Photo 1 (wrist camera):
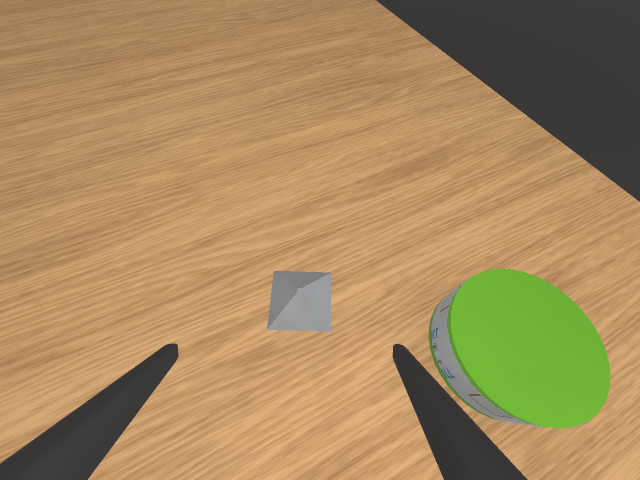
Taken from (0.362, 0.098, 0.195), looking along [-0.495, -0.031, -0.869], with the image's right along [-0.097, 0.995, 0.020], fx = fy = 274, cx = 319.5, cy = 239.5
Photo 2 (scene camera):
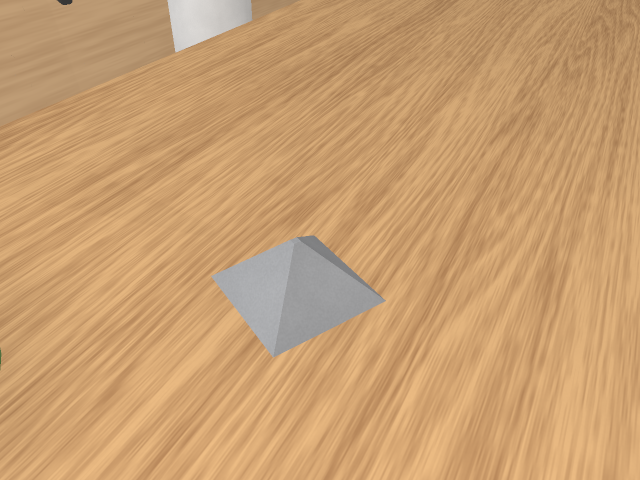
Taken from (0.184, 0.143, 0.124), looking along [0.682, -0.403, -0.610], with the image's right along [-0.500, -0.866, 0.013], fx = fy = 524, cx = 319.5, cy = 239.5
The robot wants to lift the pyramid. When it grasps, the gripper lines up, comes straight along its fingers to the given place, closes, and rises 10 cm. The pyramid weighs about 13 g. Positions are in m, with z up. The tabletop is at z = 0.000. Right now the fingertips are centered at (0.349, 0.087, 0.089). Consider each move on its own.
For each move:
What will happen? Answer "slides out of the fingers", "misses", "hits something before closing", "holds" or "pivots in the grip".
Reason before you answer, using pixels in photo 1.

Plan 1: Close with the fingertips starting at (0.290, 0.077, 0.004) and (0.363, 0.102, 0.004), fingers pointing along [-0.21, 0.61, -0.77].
Open fingertips: (295, 280) and (319, 398)
Their height above the table: 0.004 m
Way in: a finger hits the pyramid at (285, 279).
Answer: hits something before closing

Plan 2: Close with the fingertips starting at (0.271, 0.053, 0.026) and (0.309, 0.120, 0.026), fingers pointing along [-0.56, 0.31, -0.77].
Open fingertips: (263, 241) and (357, 302)
Their height above the table: 0.026 m
Way in: clear.
Between the pads: nothing. They close 0.008 m to the side of it.
Answer: misses
